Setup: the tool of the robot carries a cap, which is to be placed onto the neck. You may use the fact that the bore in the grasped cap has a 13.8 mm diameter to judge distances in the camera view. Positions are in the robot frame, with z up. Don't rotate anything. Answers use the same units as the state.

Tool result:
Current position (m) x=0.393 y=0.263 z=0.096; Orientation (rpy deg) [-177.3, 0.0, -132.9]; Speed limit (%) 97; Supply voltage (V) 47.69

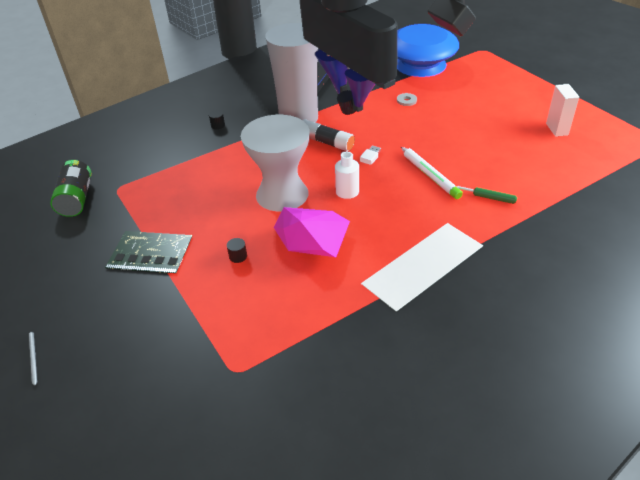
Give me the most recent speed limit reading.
97%
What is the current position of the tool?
x=0.393 y=0.263 z=0.096
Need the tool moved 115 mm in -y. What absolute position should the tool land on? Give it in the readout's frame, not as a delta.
x=0.393 y=0.148 z=0.096
